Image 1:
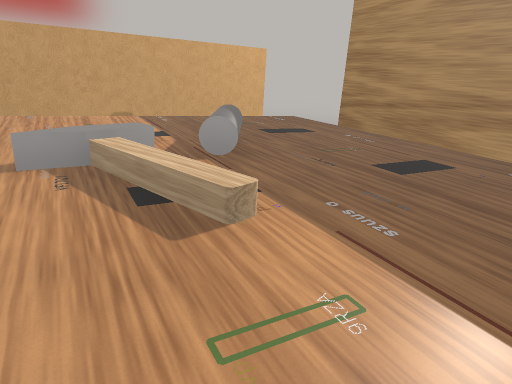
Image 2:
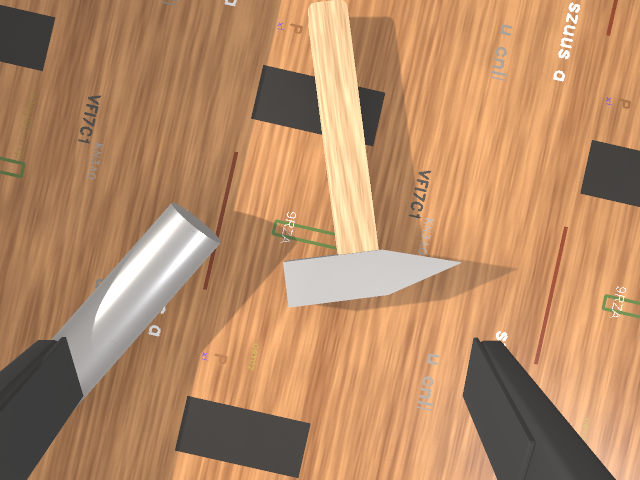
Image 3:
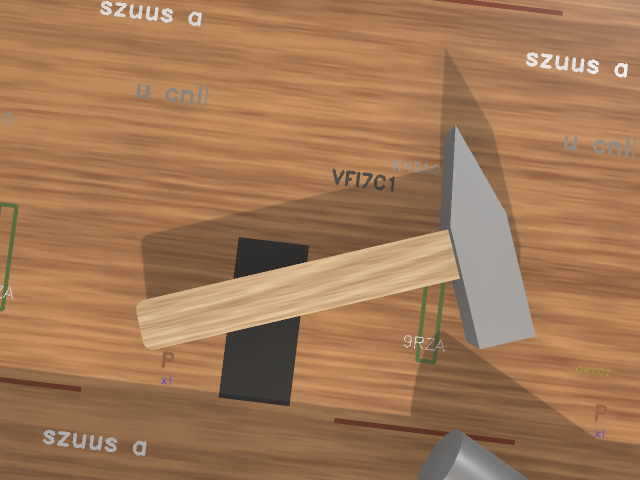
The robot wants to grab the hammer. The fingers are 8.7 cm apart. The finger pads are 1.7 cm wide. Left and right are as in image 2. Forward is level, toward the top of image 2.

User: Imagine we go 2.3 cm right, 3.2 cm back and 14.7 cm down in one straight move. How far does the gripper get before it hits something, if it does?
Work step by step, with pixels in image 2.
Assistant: Path of the gripper's tip: (272, 367) to (340, 348)
Height above the table: 17.6 cm to 2.9 cm
Nothing is in the way.
Answer: All the way
